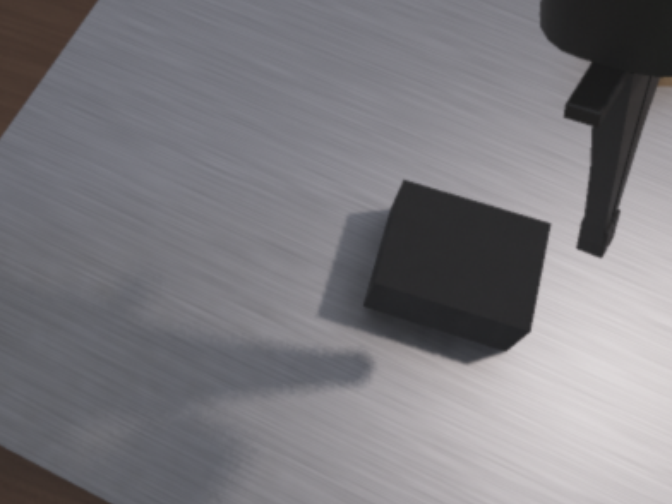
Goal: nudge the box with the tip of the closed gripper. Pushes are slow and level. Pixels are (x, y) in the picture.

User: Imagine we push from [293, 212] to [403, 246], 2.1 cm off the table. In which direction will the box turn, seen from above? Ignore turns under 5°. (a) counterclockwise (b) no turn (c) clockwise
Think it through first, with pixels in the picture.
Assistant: In the picture, it goes mostly right.
The center of mass is at [455, 265].
The push's line passes through the center of mass.
Pushing right, through the center of mass, slides it with almost no turn.
Answer: b
